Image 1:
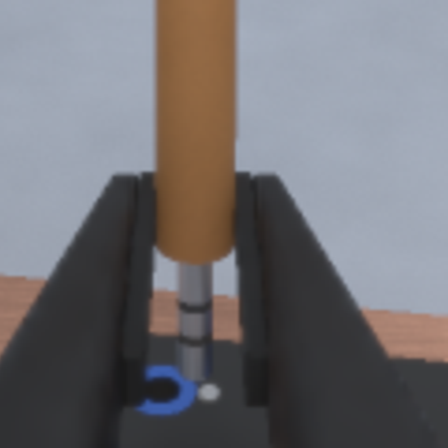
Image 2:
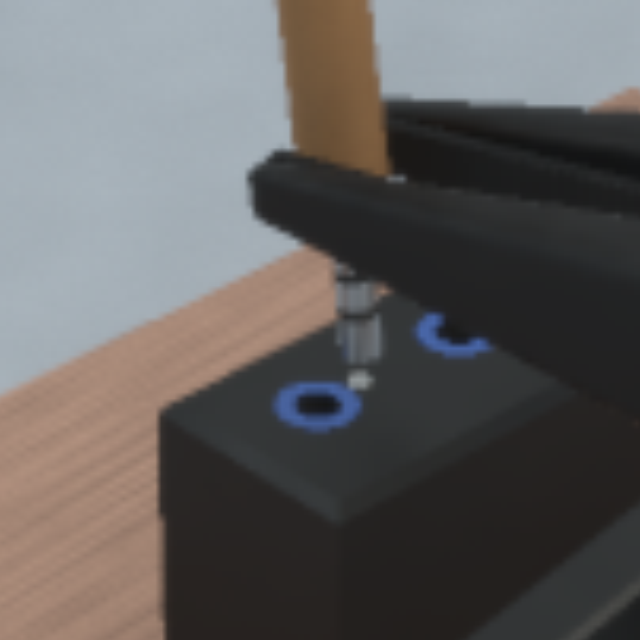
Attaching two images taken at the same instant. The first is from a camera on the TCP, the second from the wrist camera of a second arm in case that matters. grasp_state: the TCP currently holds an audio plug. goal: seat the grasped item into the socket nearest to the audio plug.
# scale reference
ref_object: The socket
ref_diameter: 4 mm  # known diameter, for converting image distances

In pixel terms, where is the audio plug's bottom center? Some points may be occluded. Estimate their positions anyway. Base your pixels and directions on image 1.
[194, 374]
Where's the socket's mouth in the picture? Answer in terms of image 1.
[161, 390]
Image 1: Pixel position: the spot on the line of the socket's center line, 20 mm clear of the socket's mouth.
[160, 220]
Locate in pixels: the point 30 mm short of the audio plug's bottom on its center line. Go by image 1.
[195, 85]
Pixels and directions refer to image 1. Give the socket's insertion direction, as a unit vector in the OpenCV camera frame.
[0.00, 0.93, 0.37]
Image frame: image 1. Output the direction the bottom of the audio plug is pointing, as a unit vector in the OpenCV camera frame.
[0.00, 0.97, 0.26]
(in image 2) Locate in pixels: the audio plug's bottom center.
[363, 357]
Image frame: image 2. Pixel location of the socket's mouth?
[317, 405]
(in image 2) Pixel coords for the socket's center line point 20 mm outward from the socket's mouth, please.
[315, 195]
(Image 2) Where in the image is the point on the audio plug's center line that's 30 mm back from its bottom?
[326, 26]
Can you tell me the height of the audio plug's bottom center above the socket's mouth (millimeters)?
4 mm
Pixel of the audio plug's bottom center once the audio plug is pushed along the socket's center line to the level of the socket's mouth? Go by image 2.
[363, 397]
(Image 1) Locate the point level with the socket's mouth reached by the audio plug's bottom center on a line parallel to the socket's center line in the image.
[194, 405]
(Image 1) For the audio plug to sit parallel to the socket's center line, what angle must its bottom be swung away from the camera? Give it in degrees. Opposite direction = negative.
7
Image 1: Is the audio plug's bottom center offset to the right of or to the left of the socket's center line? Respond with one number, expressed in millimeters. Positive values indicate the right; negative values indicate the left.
3
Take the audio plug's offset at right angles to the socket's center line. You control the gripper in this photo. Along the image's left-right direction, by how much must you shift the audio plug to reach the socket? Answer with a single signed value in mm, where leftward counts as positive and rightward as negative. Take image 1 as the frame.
+3 mm
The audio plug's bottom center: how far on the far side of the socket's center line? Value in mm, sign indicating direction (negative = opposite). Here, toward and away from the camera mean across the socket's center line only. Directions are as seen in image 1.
-2
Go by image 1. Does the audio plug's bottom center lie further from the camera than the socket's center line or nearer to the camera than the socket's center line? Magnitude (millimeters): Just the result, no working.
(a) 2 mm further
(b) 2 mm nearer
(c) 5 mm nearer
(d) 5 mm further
b
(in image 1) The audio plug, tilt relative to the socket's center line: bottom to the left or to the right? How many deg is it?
0°
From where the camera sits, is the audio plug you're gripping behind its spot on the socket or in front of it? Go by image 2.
Behind
